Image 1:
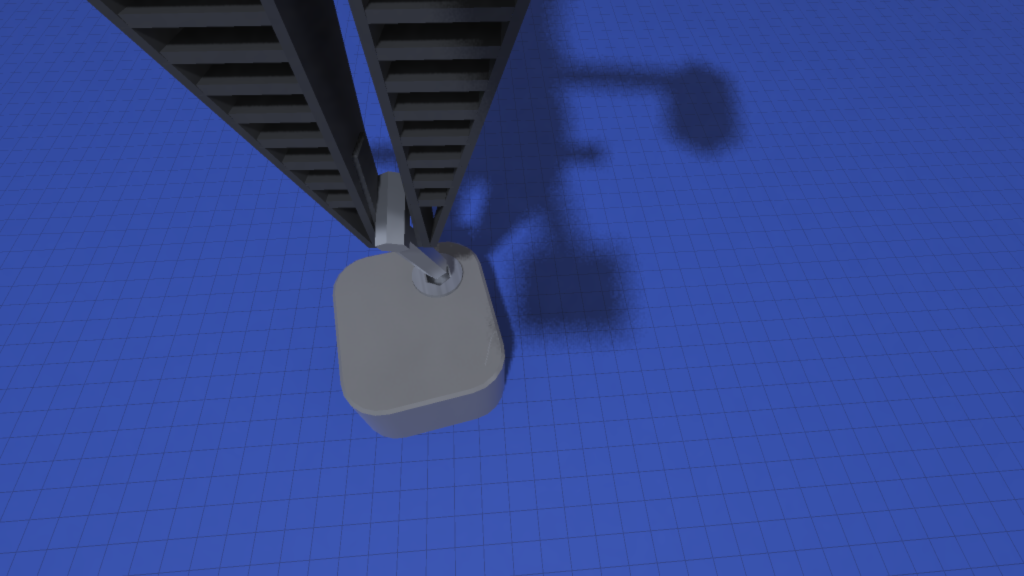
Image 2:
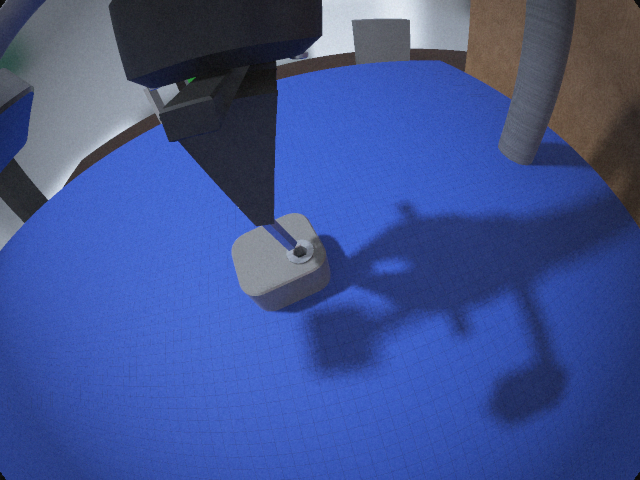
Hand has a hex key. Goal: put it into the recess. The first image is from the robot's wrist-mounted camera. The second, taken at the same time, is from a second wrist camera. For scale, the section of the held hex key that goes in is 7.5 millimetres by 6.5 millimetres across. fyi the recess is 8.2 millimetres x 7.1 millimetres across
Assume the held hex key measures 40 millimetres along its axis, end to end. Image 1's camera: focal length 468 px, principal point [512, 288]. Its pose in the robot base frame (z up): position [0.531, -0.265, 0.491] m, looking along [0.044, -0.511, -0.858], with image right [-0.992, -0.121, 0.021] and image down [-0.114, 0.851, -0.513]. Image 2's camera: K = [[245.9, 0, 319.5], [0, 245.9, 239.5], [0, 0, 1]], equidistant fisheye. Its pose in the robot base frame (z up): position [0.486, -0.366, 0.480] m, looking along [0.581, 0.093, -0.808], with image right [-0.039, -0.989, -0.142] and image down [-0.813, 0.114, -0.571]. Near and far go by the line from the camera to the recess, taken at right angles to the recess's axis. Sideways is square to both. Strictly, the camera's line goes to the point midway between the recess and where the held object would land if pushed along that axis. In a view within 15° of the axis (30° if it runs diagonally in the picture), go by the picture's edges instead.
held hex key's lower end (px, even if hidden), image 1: [436, 267]
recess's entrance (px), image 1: [437, 273]
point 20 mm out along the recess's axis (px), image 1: [428, 234]
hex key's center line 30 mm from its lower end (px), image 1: [402, 238]
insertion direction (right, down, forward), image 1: [-0.02, 0.51, 0.86]
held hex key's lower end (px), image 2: [292, 245]
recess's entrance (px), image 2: [299, 251]
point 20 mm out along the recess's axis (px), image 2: [291, 229]
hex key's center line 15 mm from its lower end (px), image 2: [275, 229]
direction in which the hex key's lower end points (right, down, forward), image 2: [0.49, 0.56, 0.67]
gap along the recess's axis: 7.8 mm
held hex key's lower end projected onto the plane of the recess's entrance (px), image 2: [295, 253]
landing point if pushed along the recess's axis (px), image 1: [439, 281]
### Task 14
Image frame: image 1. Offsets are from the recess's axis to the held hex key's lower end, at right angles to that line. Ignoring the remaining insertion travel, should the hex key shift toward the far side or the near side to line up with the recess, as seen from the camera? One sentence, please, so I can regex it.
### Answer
It should shift toward the far side.
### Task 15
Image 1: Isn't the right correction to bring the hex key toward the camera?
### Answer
No
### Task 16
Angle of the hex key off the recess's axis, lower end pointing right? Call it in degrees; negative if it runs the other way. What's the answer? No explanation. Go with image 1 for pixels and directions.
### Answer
12.3
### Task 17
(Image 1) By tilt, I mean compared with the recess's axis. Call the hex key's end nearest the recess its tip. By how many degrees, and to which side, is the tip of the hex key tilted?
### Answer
12.3° to the right
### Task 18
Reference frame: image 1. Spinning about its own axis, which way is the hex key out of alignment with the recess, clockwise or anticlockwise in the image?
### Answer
It's out clockwise.
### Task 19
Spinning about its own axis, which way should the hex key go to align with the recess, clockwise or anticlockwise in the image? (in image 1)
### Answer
It should go anticlockwise.
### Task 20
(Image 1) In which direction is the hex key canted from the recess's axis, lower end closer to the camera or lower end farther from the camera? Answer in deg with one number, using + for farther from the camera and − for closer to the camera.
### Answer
18.2
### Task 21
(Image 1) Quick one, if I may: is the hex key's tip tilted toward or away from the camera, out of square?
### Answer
Away
